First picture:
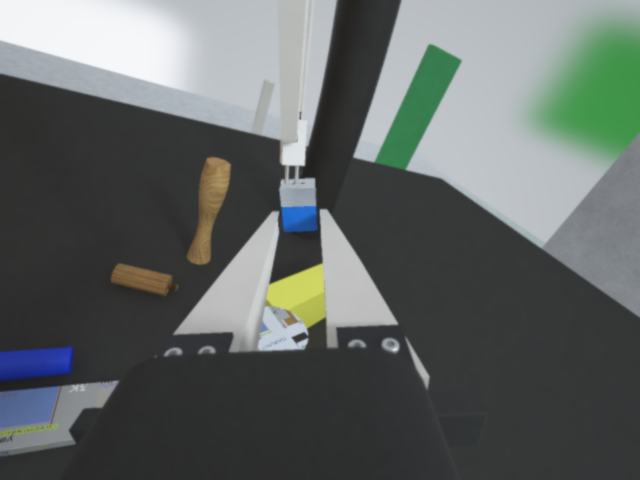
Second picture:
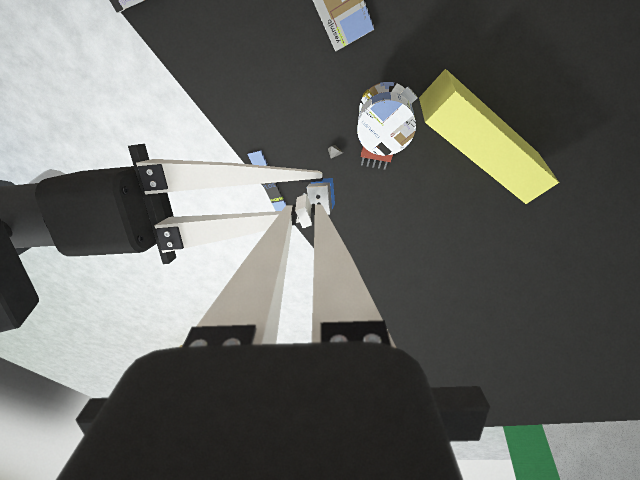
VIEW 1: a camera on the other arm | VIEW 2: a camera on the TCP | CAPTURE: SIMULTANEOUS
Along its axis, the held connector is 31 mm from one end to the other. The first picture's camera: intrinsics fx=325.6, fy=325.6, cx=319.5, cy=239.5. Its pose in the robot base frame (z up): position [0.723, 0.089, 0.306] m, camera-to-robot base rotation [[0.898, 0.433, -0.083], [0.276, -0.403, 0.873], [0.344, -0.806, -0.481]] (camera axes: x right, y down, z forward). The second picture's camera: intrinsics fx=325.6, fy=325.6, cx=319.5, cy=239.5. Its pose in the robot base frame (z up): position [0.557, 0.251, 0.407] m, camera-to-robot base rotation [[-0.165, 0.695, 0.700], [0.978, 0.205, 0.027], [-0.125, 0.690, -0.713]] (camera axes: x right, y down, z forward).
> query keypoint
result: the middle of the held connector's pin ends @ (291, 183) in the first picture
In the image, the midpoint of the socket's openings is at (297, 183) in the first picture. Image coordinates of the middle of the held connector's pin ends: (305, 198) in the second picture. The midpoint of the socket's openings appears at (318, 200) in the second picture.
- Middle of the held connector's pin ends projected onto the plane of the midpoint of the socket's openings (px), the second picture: (306, 197)
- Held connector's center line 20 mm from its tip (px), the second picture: (304, 210)
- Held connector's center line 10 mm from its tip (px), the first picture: (292, 163)
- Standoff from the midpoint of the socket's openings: 2.7 mm
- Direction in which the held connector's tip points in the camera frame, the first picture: [-0.08, 0.93, 0.36]
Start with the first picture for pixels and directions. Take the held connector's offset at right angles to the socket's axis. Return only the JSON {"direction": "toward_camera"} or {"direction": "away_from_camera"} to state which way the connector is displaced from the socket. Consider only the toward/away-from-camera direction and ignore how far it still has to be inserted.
{"direction": "toward_camera"}
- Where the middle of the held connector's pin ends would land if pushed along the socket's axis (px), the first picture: (291, 188)
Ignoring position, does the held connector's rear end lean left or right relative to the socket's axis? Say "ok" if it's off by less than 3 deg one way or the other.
Right
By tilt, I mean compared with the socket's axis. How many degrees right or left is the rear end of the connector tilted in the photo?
7° right.
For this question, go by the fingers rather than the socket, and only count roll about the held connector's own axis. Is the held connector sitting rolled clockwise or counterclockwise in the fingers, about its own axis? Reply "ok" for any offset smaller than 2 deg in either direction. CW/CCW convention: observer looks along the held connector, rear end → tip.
Counterclockwise
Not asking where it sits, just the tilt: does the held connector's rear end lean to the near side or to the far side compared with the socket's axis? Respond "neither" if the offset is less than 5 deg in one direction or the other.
Far side
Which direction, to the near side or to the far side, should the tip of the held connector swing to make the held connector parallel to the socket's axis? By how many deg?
9 deg to the far side
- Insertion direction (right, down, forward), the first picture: [0.04, 0.86, 0.51]
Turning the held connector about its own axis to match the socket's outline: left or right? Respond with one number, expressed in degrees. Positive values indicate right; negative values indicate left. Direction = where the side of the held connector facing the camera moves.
-16
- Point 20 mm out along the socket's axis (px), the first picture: (294, 145)
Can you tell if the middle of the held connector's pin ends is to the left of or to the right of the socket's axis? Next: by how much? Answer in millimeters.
3.4 mm left
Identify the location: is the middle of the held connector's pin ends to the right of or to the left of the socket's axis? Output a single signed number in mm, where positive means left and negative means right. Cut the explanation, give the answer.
3.4
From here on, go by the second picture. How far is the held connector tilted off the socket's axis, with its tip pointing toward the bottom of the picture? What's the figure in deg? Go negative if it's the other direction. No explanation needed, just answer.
-6
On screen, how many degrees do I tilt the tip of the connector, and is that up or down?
6°, down
